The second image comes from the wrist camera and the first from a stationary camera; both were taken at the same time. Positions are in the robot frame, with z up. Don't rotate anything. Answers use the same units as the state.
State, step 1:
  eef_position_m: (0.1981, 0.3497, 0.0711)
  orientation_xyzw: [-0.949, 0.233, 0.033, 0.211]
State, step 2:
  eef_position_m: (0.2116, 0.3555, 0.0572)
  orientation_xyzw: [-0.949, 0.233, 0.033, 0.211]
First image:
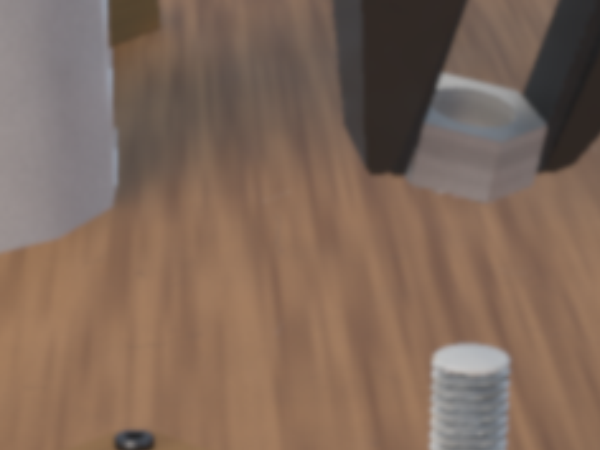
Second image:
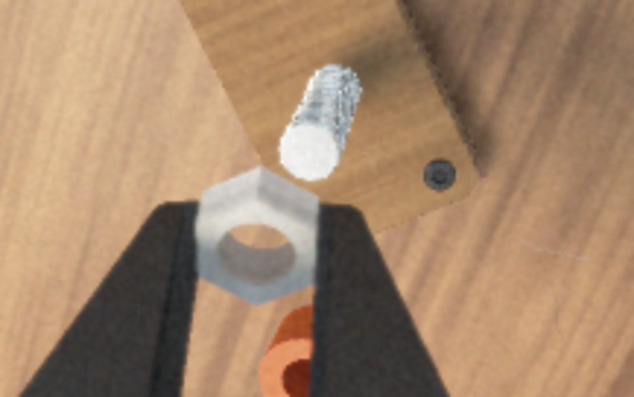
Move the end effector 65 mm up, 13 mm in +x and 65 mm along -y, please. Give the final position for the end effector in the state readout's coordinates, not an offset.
(0.2246, 0.2905, 0.1222)

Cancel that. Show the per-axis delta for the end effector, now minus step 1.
(0.0135, 0.0058, -0.0139)
